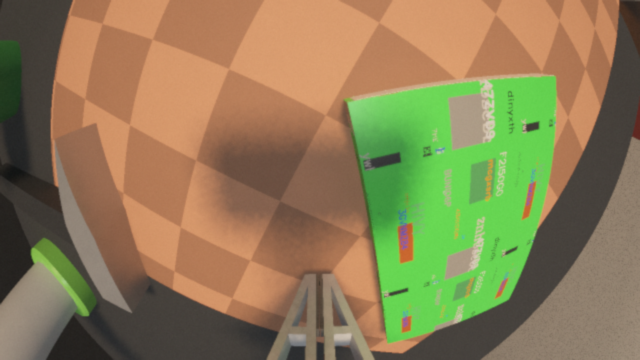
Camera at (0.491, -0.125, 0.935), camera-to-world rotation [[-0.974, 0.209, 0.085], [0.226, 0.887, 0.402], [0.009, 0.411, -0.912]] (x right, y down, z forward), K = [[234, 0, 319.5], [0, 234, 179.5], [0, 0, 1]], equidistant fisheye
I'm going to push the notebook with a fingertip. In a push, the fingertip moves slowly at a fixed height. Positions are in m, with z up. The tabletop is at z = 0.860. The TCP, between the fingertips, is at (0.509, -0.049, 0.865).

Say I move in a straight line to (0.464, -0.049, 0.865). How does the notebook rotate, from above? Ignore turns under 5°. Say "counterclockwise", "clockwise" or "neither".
neither

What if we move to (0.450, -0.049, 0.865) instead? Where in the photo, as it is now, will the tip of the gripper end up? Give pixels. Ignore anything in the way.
(446, 248)

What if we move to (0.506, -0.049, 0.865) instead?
(325, 277)
